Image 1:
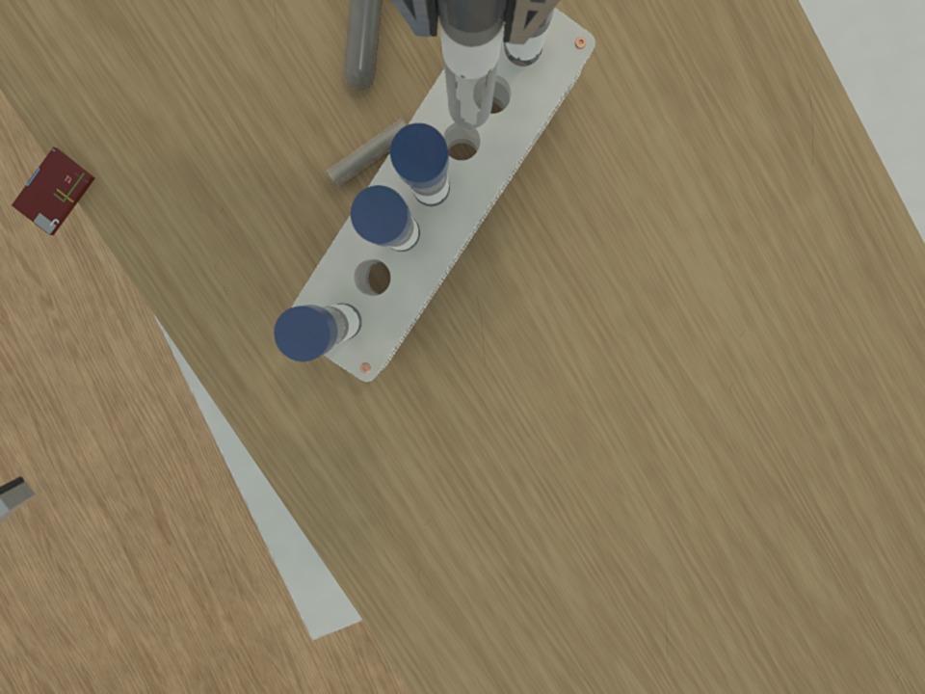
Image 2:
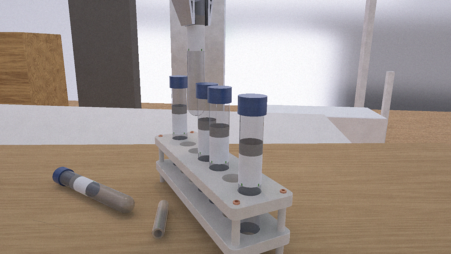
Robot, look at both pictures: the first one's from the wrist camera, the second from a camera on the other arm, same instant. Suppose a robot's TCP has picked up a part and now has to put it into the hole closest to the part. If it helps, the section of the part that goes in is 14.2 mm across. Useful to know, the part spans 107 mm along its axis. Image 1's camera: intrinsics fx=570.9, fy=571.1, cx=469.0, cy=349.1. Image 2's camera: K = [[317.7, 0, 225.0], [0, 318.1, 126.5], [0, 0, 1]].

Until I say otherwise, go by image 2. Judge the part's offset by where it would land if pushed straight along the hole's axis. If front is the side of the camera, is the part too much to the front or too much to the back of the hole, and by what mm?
Too much to the back, 3.8 mm.
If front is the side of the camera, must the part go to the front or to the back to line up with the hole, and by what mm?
To the front, 3.8 mm.
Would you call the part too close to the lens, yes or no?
No
